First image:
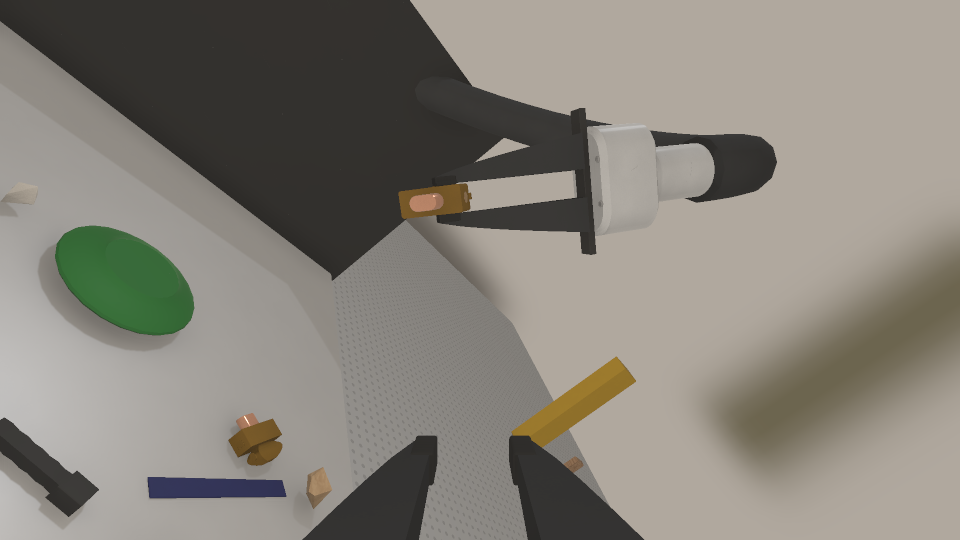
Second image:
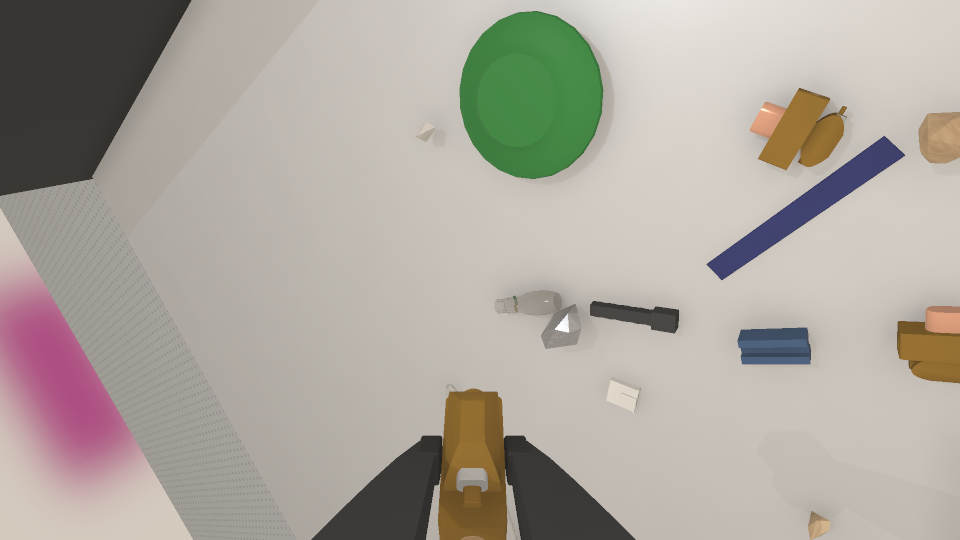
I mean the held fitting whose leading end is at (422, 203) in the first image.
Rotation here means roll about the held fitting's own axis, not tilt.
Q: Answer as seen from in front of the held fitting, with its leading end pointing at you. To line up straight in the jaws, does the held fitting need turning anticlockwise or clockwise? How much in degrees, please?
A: clockwise, 1°

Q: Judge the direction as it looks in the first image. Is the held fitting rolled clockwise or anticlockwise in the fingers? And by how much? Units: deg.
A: anticlockwise, 1°

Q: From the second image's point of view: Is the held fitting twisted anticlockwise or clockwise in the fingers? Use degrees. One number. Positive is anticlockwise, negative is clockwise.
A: -1
